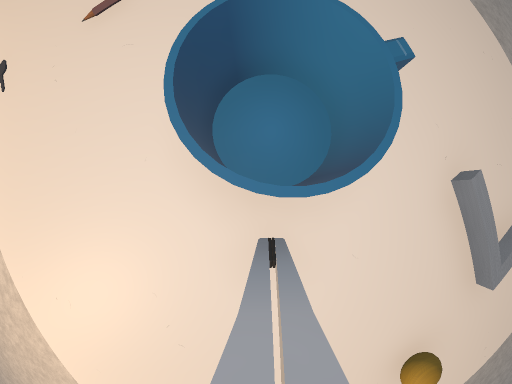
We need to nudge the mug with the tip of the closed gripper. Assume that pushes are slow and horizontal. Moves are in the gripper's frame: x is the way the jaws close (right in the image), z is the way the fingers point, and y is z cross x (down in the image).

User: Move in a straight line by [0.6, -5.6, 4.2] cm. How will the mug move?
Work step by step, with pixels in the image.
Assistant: The push goes from [271, 241] to [281, 129].
In the image, it goes mostly up.
The center of mass is at [286, 109]. Projected to the push's height, it's at [281, 122].
The push's line passes through the center of mass.
Pushing up, through the center of mass, slides it with almost no turn.
Answer: It slides along with almost no turn.

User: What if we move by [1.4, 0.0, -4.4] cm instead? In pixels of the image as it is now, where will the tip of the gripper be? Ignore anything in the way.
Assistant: [302, 303]

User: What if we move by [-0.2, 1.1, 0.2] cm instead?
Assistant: [267, 249]
